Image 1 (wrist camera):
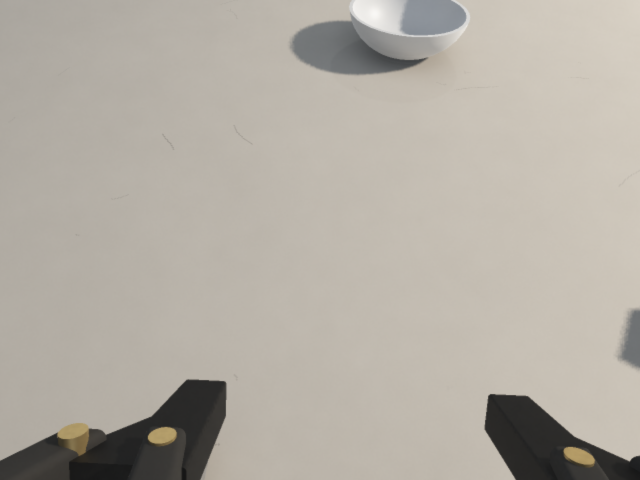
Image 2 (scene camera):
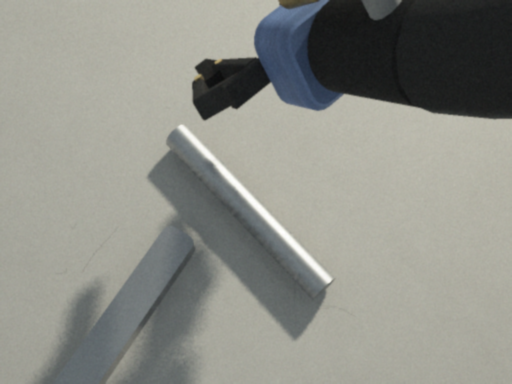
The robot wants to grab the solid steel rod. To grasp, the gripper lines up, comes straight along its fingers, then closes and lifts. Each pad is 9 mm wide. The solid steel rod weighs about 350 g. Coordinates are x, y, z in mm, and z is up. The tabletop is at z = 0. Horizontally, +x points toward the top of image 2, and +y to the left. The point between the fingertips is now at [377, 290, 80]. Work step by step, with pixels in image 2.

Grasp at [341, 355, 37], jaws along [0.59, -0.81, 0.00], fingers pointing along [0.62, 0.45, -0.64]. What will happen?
Open fingertips: [107, 146] and [186, 99]
Their height above the table: 37 mm
Way in: clear.
Between the pads: nothing. They close 18 mm to the side of it.
Answer: The fingers miss it, and close on air.
